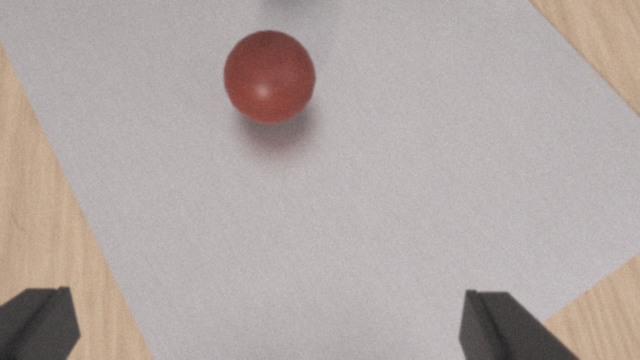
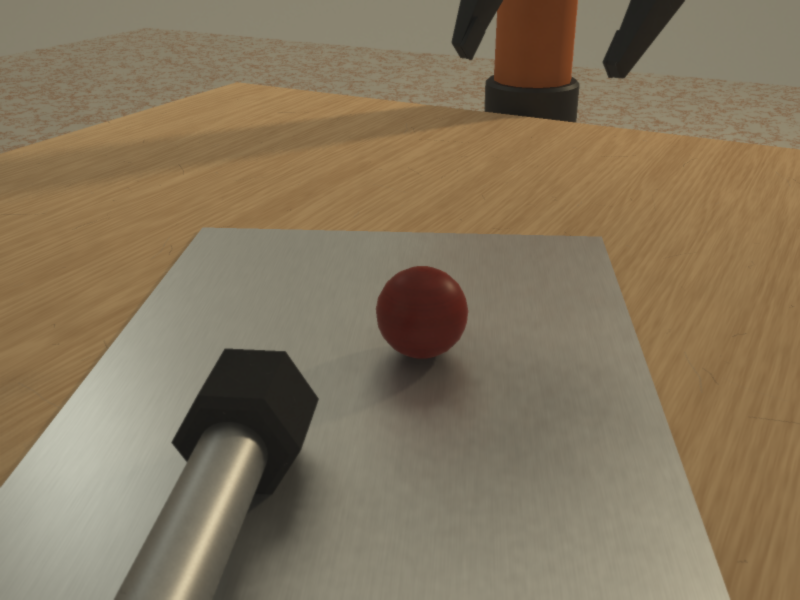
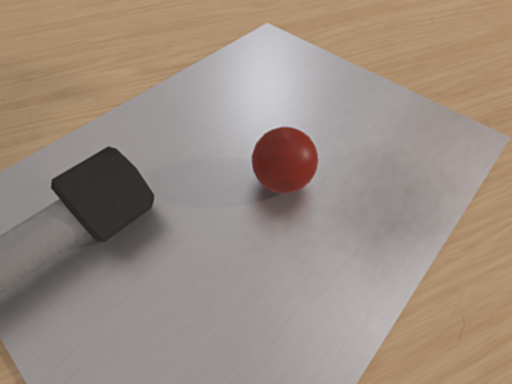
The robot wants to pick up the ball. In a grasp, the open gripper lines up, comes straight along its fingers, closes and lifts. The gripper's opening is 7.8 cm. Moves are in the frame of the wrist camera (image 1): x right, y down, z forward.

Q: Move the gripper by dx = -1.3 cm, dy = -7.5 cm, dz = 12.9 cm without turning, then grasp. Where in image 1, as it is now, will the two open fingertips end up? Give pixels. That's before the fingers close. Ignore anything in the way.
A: [184, 73] and [355, 75]

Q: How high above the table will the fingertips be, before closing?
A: 1.8 cm

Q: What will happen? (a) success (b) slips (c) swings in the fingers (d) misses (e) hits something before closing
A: a
